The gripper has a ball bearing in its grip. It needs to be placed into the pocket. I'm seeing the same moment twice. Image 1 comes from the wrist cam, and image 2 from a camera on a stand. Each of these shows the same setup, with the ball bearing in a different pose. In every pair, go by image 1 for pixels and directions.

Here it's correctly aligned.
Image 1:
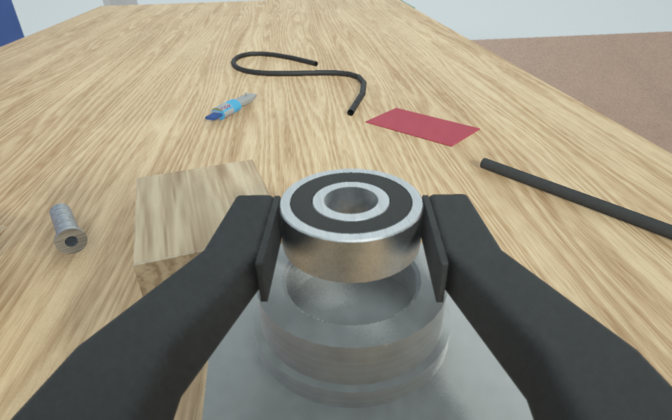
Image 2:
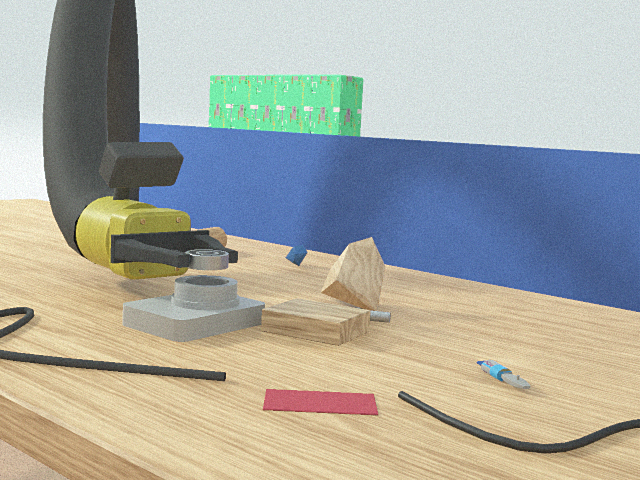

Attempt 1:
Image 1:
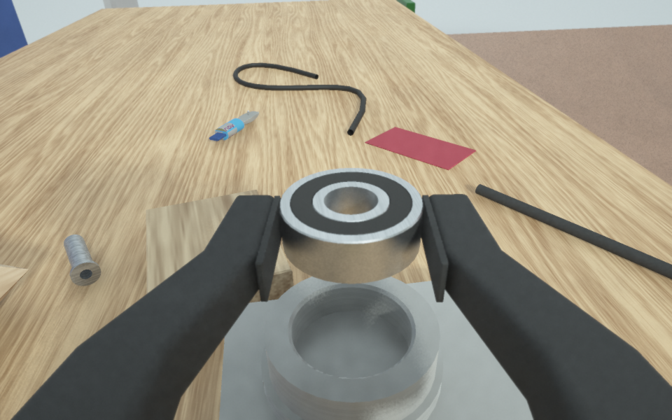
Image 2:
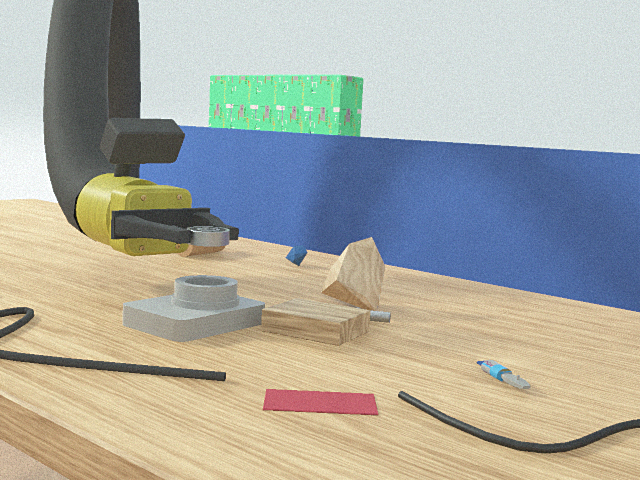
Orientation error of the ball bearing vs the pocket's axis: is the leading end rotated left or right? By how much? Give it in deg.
0°
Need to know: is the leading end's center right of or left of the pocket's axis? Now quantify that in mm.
0 mm
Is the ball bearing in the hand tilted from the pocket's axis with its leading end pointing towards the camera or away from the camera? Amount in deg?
0°
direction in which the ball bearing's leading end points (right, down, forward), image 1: [0.02, 0.85, 0.53]
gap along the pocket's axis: 30 mm
